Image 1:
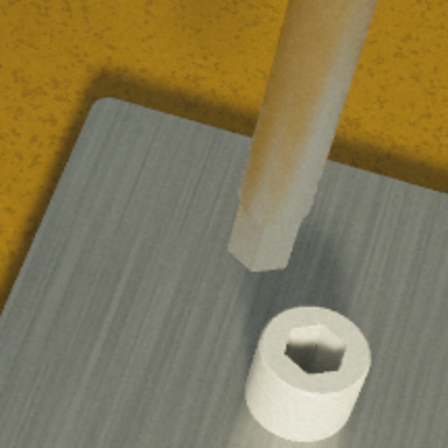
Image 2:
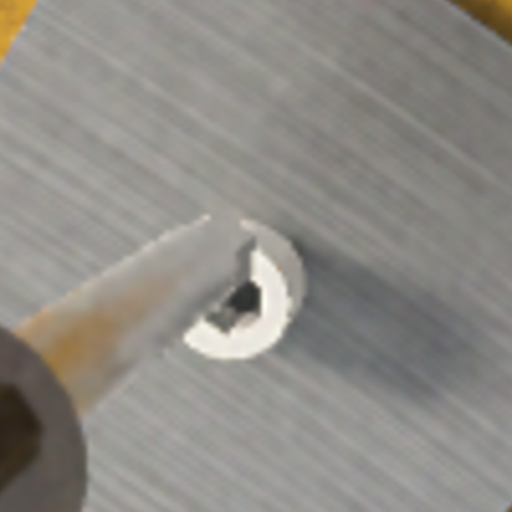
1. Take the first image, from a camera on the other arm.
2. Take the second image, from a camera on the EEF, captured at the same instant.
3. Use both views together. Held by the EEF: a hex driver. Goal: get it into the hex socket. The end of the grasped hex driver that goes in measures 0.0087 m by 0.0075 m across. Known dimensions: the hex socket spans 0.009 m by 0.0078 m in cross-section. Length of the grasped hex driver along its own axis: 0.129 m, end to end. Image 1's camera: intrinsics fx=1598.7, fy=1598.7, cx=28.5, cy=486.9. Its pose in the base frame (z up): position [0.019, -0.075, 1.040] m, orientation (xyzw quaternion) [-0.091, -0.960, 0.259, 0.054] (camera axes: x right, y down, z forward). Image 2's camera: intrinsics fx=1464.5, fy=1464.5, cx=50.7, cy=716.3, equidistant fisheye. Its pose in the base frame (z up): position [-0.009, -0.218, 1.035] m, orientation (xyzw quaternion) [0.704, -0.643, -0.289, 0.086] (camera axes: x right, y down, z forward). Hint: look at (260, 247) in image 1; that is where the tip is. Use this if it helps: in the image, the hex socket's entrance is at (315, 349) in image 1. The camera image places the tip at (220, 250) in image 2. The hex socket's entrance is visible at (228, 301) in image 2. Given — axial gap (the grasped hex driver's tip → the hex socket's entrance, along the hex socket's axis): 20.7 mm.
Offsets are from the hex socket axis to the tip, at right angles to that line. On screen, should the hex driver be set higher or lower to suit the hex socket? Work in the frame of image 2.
lower

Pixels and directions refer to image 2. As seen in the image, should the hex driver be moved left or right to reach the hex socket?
Left

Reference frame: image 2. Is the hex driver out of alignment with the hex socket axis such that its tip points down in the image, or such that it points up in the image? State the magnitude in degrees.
1° down

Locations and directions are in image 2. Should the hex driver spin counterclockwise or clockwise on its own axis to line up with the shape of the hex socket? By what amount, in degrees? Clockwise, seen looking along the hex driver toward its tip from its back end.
1° counterclockwise

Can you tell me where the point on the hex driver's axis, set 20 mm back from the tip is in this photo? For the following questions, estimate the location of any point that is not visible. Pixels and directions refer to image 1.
(291, 143)

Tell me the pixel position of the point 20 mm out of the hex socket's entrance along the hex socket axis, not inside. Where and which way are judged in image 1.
(349, 256)

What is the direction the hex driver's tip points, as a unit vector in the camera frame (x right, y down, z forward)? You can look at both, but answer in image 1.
[-0.04, 0.46, 0.89]

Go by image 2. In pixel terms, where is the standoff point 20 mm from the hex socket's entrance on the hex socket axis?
(193, 345)

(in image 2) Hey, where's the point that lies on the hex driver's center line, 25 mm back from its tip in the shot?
(151, 300)

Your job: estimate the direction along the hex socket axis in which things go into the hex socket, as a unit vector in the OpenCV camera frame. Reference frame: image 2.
[0.30, -0.49, 0.82]

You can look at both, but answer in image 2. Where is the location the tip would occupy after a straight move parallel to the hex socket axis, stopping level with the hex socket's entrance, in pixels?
(254, 214)

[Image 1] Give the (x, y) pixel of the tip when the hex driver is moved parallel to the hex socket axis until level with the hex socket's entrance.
(232, 345)
